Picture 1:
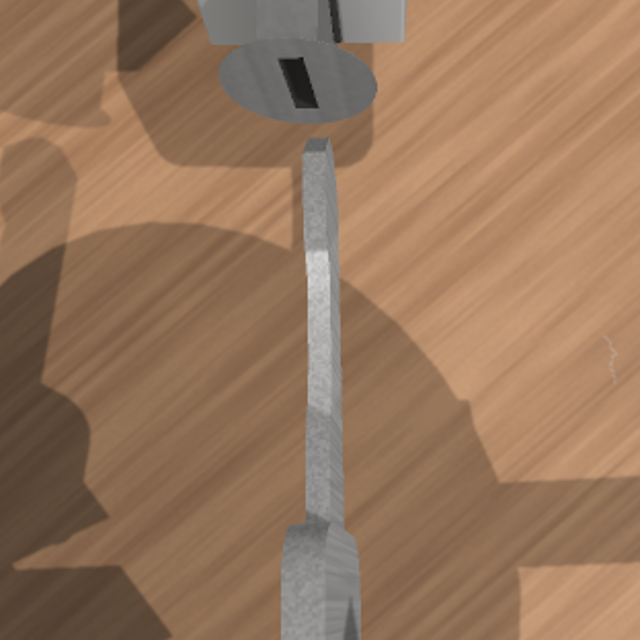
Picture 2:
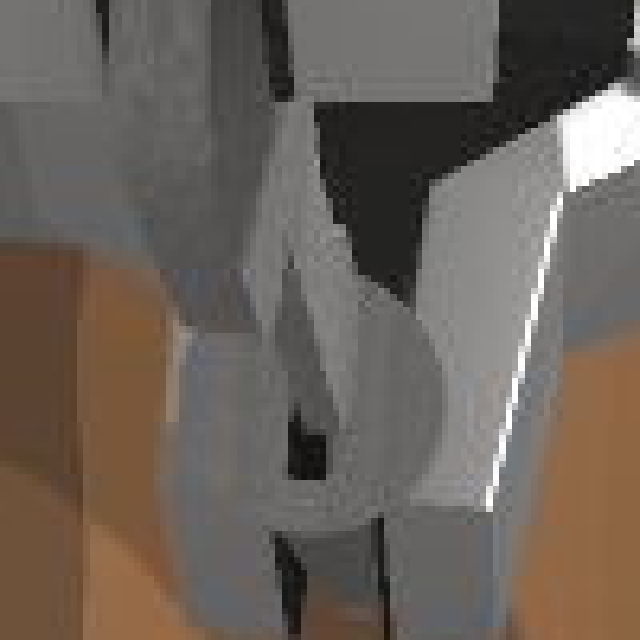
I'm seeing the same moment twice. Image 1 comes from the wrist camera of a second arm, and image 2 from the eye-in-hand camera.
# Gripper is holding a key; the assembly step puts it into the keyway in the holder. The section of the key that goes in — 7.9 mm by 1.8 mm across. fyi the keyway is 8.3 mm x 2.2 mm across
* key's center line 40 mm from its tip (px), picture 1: (327, 614)
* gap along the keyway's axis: 0.6 cm
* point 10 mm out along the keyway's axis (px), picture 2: (284, 350)
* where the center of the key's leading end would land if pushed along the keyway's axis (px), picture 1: (321, 83)
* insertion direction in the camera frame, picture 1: [-0.02, -0.98, 0.18]

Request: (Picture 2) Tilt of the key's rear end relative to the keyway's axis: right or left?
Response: right
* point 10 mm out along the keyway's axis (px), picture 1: (297, 189)
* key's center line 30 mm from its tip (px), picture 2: (270, 128)
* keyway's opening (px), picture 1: (299, 84)

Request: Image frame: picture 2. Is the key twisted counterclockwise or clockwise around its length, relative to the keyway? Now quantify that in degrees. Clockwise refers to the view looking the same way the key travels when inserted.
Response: 0°

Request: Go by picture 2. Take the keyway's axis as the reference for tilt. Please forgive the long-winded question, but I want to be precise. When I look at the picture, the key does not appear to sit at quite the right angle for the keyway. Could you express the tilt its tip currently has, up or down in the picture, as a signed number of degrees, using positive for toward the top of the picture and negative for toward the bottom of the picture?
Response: -4°
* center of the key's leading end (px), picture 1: (320, 145)
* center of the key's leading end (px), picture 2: (336, 372)
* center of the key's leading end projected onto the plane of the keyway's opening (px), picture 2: (350, 401)
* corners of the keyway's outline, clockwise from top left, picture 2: (296, 318), (339, 322), (327, 481), (285, 478)
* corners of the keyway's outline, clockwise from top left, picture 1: (276, 57), (303, 57), (319, 108), (295, 108)
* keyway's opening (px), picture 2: (312, 400)
